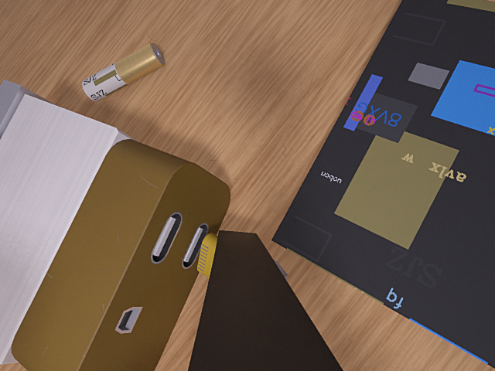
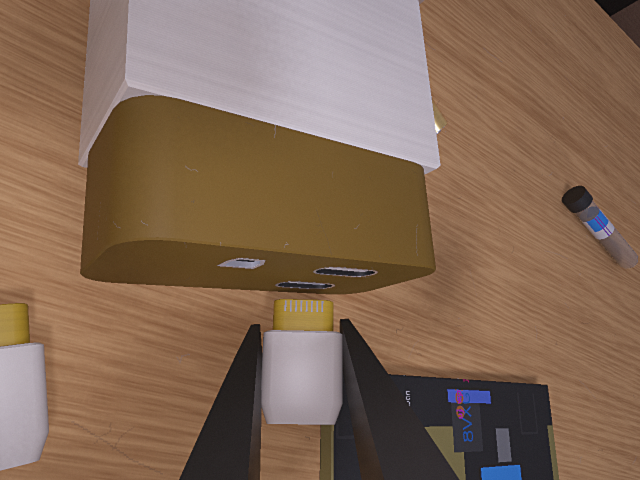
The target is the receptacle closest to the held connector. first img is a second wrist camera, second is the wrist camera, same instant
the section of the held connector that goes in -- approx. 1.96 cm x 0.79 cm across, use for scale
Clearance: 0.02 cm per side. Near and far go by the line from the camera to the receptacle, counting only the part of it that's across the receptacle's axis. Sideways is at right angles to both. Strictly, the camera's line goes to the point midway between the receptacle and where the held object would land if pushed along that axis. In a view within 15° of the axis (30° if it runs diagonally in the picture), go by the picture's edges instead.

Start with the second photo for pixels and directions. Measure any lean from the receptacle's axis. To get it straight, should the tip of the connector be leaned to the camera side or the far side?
Lean it 3° to the camera side.
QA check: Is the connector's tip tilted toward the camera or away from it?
The tip is tilted 3° away from the camera.
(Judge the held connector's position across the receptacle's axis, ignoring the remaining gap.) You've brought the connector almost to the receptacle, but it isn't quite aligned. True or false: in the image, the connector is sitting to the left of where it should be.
True
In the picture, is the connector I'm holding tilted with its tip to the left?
No
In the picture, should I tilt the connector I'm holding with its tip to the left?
Yes
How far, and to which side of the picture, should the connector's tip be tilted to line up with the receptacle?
4° to the left
